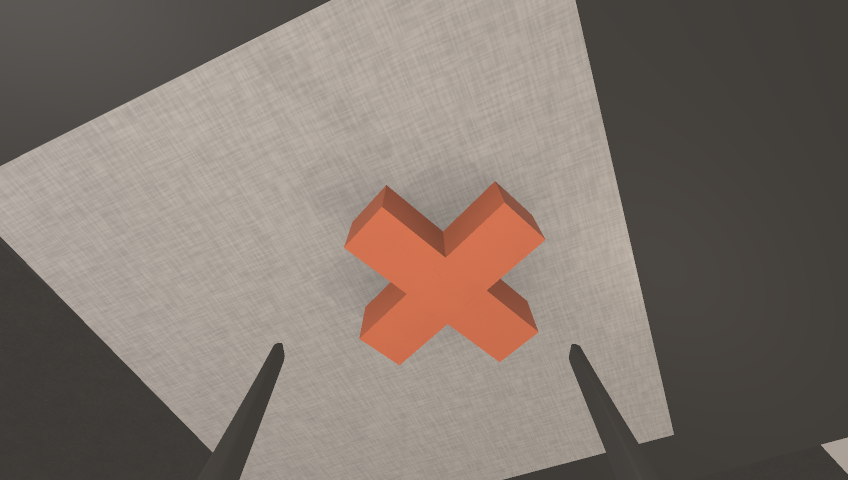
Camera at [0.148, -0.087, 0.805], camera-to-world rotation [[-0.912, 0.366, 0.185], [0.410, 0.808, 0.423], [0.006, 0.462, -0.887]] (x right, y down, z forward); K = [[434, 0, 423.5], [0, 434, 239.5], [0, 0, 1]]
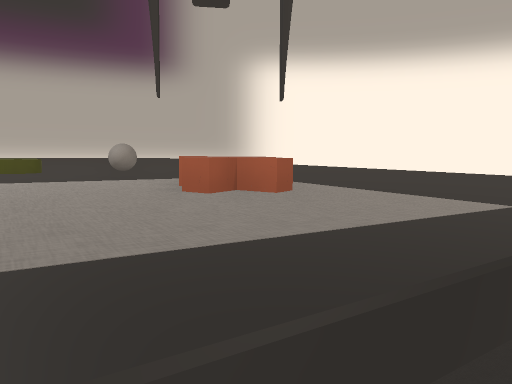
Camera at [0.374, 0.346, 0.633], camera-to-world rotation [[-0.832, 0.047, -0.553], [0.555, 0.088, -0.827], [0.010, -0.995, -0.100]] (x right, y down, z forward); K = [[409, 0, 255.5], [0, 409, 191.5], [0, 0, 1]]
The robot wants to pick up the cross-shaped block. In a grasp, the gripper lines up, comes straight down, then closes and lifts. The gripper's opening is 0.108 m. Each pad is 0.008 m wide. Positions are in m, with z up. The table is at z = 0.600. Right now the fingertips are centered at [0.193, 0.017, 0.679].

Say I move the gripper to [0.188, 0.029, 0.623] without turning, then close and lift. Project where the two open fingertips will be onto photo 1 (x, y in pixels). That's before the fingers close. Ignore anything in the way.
[336, 286] and [552, 287]

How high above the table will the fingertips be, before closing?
0.023 m

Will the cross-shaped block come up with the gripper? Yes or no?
Yes

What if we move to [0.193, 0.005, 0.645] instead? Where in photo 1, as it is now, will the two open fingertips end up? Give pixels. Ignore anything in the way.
[291, 276] and [539, 277]

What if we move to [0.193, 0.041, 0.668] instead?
[322, 371] and [577, 372]

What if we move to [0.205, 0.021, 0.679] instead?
[262, 366] and [542, 367]

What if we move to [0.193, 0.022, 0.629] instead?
[318, 284] and [540, 285]

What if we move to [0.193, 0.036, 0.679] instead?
[310, 383] and [582, 384]

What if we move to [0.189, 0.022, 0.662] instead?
[309, 327] and [568, 328]

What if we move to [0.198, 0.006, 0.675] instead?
[258, 325] and [544, 326]
